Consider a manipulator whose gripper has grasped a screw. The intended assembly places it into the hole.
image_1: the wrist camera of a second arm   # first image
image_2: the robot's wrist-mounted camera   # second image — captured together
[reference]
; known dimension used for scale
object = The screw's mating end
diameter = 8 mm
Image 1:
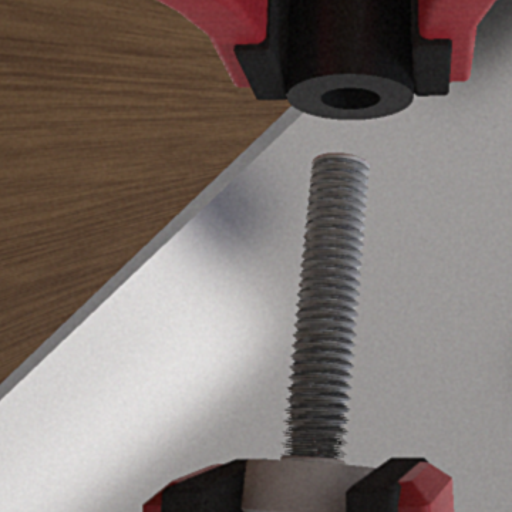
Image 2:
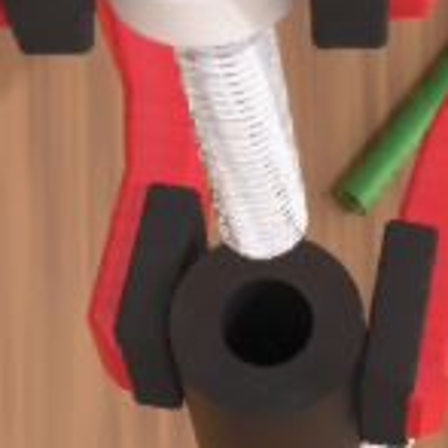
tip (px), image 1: (341, 162)
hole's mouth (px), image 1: (350, 98)
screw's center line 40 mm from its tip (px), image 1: (310, 481)
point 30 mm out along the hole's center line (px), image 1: (350, 308)
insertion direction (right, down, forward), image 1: [-0.02, -0.95, 0.30]
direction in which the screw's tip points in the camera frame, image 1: [0.06, -0.93, 0.37]
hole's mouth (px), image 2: (266, 322)
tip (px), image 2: (263, 220)
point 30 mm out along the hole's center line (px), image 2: (249, 186)
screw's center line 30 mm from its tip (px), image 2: (220, 24)
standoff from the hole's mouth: 11.2 mm
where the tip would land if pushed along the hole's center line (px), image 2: (268, 268)
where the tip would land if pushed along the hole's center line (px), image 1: (341, 85)

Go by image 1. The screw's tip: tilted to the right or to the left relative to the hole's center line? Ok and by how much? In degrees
right, 5°

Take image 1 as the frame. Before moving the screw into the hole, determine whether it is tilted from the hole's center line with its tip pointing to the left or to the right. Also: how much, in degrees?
right, 5°

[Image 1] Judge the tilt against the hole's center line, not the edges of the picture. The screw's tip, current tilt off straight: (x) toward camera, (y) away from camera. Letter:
y

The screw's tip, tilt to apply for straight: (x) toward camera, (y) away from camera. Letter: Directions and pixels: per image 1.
x

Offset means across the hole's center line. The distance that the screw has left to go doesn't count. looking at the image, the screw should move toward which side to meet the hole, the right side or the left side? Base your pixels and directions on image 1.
the right side

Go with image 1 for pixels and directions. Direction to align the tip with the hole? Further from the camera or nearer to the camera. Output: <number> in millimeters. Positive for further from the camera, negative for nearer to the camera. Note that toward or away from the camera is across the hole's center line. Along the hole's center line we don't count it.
5.2

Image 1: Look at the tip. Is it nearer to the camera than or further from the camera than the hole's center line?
nearer

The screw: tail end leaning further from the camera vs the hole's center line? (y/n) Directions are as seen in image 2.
yes

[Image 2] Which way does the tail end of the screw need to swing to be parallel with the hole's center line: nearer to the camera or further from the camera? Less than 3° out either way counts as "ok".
nearer
